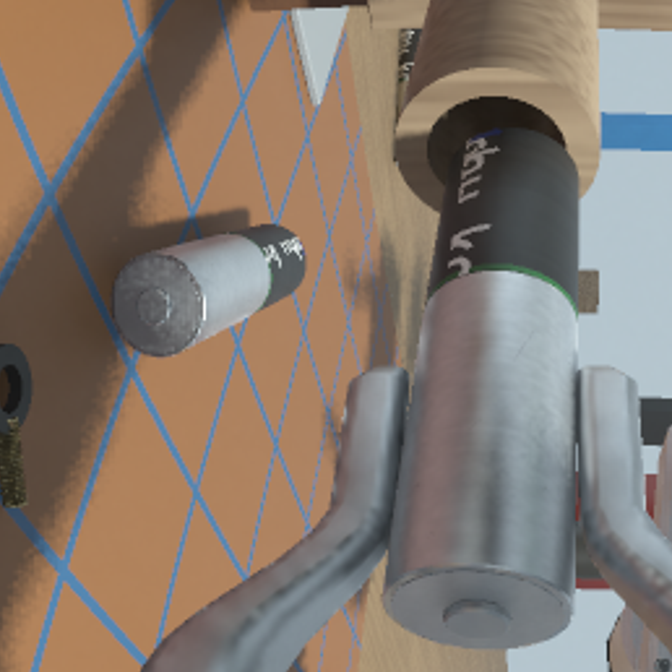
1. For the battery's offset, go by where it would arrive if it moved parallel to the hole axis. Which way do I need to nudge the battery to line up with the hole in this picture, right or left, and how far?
Left, 3 mm

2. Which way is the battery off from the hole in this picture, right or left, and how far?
Right, 3 mm

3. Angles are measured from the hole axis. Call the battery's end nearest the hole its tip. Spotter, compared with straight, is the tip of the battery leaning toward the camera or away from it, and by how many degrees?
Away from the camera, 2°

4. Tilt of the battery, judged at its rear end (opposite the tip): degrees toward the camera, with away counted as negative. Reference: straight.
2°

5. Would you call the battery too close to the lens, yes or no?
No
